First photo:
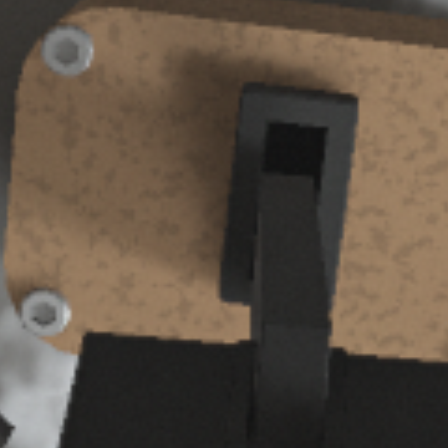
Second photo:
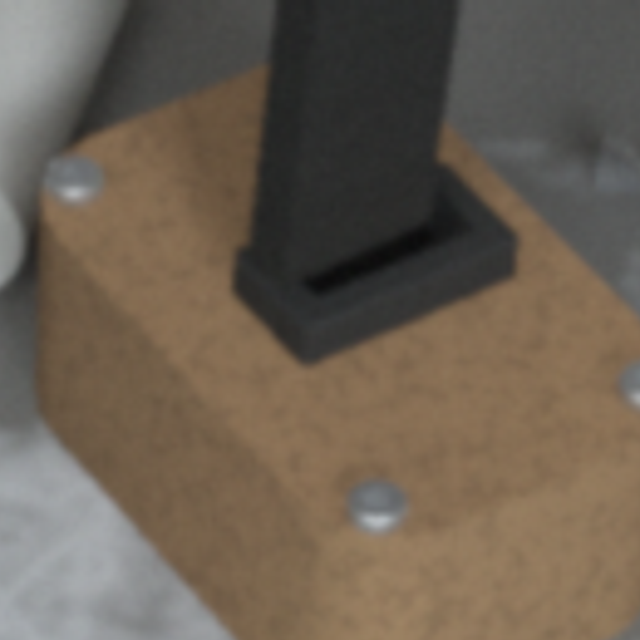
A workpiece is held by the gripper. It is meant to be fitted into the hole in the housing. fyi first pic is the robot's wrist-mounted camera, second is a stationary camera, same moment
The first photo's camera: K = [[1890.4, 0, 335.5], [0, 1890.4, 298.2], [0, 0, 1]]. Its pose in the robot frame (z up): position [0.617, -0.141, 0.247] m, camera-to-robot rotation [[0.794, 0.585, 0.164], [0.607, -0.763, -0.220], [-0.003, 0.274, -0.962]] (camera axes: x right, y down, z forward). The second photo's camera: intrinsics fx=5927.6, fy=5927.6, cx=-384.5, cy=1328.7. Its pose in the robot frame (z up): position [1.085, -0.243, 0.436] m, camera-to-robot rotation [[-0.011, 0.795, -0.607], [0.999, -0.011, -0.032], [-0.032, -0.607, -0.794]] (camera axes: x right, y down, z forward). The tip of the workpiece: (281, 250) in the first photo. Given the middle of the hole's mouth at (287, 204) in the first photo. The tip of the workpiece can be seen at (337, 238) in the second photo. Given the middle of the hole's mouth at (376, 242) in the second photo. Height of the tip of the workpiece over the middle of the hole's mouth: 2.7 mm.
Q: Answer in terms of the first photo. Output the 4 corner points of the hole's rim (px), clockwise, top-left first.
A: (266, 120), (328, 127), (308, 286), (247, 279)
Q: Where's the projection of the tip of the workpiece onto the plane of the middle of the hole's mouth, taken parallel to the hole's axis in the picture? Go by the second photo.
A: (336, 259)
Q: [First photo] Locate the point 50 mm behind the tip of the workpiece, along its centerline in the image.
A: (286, 386)
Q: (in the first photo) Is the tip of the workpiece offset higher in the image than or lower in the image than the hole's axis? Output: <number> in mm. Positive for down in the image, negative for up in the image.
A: 4.8
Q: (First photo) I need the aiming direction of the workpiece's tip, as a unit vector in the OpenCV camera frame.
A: [-0.04, -0.27, 0.96]
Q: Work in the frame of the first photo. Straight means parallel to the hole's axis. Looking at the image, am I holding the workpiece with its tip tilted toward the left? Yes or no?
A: Yes
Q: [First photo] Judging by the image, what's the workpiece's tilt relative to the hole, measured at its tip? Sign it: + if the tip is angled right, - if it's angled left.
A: -2°
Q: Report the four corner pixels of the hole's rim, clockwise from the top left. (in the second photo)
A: (276, 255), (436, 187), (477, 229), (316, 298)
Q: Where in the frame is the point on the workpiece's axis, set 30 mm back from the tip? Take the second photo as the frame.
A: (368, 6)
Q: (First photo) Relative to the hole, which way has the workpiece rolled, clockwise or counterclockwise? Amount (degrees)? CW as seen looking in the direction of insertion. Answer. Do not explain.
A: Counterclockwise, 2°
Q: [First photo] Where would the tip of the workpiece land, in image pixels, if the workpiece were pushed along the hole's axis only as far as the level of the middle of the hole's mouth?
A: (281, 244)
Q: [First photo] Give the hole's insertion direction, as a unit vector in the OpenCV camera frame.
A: [0.00, -0.27, 0.96]
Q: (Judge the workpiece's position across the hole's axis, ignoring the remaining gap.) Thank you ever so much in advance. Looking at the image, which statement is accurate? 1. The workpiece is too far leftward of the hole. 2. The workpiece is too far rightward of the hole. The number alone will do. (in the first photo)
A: 1
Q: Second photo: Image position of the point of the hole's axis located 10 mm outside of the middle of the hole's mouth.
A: (384, 165)
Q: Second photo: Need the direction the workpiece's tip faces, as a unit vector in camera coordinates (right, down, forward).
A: [0.00, 0.58, 0.81]
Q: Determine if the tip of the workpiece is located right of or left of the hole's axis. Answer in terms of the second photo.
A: Left
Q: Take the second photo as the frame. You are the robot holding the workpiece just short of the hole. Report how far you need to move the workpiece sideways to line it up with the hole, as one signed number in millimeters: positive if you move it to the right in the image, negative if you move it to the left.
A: +3.9 mm
